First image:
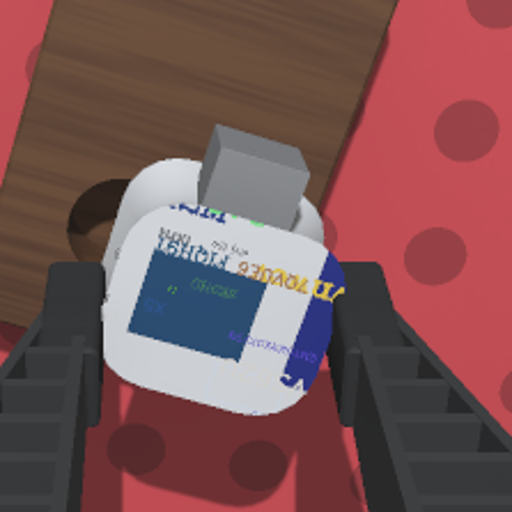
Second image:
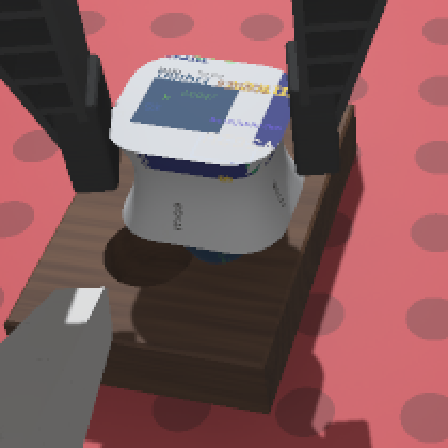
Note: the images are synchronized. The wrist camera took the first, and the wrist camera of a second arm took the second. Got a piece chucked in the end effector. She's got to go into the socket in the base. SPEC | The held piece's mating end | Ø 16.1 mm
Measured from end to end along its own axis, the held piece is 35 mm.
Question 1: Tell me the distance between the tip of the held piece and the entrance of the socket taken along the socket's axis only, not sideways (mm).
0.9 mm
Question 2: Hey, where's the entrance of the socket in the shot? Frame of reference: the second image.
(148, 251)
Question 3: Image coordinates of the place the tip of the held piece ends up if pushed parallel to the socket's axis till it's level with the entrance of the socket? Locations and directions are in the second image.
(220, 244)
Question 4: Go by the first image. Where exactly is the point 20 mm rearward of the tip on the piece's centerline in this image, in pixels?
(214, 273)
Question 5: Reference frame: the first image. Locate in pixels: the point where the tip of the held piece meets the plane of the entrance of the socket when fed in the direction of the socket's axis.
(207, 228)
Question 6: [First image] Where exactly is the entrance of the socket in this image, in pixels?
(121, 230)
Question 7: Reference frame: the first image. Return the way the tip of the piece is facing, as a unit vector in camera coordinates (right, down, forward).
[-0.02, -0.34, 0.94]
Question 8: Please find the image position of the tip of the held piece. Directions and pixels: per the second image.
(219, 241)
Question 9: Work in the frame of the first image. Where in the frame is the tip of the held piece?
(207, 230)
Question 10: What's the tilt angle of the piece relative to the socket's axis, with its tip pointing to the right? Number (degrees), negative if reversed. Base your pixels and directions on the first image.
-1
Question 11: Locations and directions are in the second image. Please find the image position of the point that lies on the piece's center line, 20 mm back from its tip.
(211, 168)
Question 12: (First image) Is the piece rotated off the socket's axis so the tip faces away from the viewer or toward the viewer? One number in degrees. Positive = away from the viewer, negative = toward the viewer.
1
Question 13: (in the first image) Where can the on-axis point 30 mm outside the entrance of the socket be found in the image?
(115, 303)
